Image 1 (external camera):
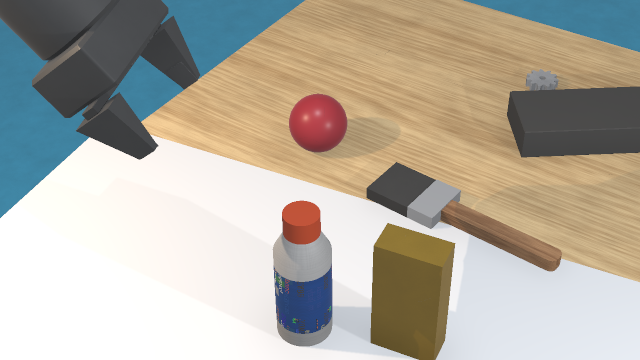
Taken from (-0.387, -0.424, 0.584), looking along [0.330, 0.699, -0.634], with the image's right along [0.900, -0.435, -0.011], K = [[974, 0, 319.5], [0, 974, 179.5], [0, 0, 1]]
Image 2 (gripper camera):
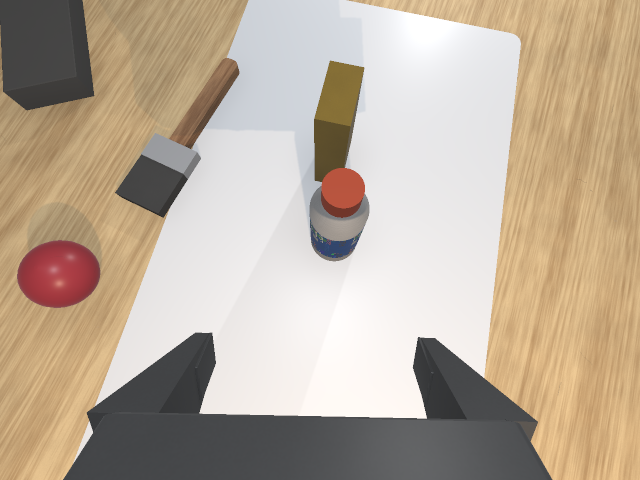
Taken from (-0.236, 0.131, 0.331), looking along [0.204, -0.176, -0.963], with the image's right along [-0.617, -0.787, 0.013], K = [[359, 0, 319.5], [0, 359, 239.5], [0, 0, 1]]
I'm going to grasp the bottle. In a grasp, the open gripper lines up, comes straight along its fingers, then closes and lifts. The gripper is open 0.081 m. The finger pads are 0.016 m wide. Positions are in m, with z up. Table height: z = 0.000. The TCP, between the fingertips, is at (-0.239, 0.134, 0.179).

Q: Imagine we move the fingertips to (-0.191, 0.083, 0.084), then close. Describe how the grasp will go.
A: The fingers miss it, and close on air.

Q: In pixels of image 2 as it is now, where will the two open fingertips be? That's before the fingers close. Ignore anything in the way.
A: (273, 243) and (387, 246)

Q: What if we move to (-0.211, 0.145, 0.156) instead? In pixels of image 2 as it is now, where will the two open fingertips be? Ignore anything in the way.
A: (175, 314) and (345, 317)

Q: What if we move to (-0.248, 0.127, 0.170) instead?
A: (245, 353) and (434, 357)
